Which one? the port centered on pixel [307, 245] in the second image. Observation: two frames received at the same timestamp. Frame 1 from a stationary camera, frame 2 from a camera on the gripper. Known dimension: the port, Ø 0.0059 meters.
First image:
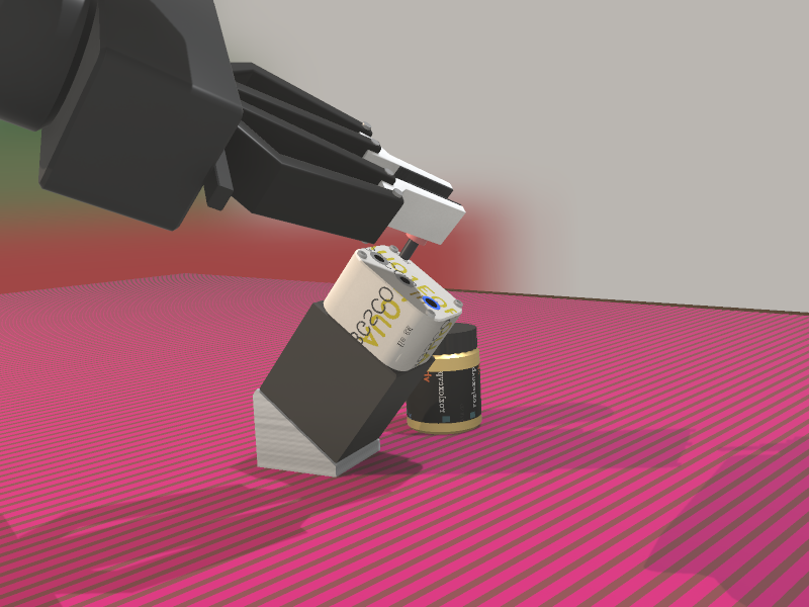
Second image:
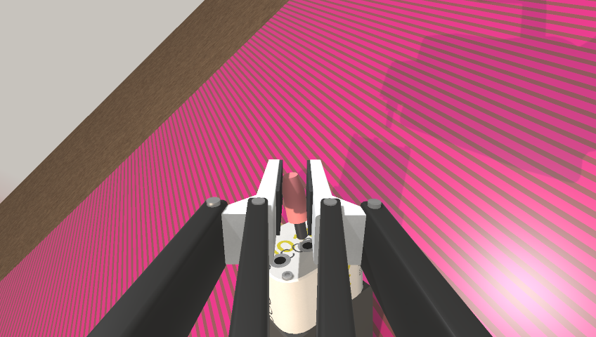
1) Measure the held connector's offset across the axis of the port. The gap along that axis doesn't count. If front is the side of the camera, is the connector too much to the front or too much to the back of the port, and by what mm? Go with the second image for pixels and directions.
Too much to the front, 6.5 mm.
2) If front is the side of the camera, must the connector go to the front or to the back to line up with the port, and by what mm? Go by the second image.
To the back, 6.5 mm.
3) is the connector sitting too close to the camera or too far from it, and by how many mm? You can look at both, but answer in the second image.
too close to the camera, 6.5 mm
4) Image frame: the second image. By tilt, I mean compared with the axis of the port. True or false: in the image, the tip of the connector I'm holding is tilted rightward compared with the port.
True
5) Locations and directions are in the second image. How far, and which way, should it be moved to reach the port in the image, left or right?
2.4 mm right
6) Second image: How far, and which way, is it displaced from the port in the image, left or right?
2.4 mm left
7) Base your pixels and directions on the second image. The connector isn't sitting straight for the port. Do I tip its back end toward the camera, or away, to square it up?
Toward
